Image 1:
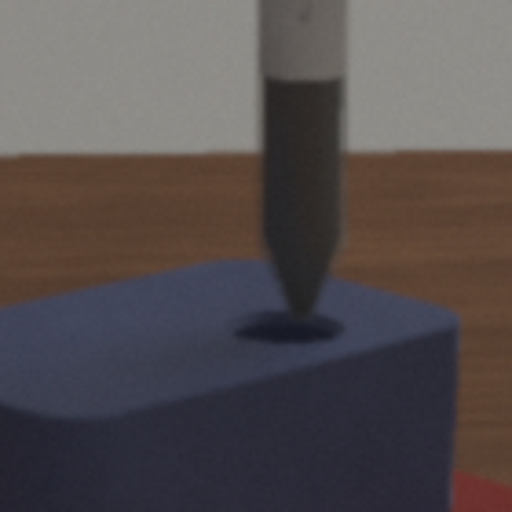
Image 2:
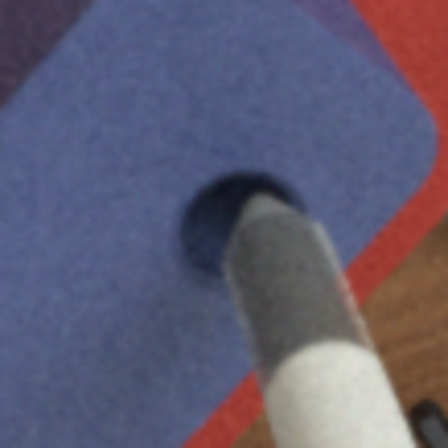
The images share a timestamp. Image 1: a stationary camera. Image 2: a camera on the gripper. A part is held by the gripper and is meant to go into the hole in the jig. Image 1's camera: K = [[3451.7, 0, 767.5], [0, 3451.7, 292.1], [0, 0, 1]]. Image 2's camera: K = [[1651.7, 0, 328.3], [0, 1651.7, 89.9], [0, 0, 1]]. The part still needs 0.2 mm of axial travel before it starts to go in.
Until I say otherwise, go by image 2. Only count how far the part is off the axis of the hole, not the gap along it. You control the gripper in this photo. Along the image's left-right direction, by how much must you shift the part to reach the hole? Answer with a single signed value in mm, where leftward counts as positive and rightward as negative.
+3.0 mm
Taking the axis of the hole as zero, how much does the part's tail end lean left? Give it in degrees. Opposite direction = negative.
2.4
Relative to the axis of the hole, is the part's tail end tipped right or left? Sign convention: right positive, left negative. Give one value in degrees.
-2.4
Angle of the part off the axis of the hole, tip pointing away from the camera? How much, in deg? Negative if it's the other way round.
-1.9
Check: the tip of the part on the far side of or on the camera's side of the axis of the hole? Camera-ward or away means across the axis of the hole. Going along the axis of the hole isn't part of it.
camera's side
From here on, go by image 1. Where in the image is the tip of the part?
(301, 319)
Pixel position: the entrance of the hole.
(285, 327)
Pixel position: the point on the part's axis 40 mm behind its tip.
(302, 17)
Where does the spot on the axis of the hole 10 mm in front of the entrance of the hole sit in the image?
(287, 251)
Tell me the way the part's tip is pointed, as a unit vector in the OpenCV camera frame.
[-0.04, 0.95, 0.30]
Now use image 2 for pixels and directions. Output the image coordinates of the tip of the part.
(258, 206)
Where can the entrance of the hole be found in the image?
(240, 233)
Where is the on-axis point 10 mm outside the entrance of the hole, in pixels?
(260, 280)
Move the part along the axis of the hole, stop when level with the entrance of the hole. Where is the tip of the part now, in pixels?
(258, 205)
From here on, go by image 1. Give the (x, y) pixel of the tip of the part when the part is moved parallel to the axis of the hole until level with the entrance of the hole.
(301, 320)
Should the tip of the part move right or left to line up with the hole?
left
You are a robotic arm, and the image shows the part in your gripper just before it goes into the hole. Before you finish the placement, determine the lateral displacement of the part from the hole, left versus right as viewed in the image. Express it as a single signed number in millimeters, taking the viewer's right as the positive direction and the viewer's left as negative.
+2.1 mm
